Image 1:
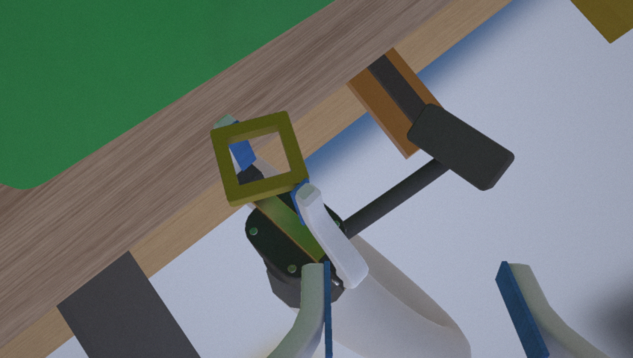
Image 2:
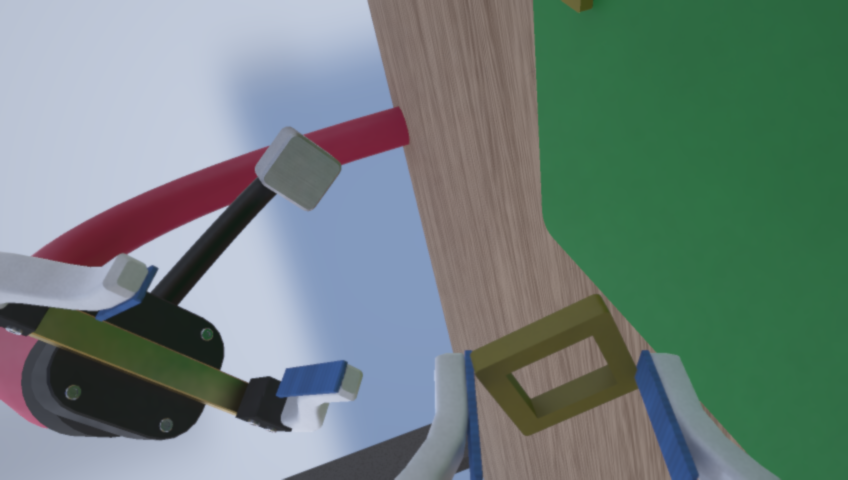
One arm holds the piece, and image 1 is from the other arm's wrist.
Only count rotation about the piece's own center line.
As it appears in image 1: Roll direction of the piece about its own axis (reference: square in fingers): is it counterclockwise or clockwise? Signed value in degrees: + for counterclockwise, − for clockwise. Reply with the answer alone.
-28
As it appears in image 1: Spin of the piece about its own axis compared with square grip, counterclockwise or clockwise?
Clockwise
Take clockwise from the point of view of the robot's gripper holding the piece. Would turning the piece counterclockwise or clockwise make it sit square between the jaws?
Clockwise
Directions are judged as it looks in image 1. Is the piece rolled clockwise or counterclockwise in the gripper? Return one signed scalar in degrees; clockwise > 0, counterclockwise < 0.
28
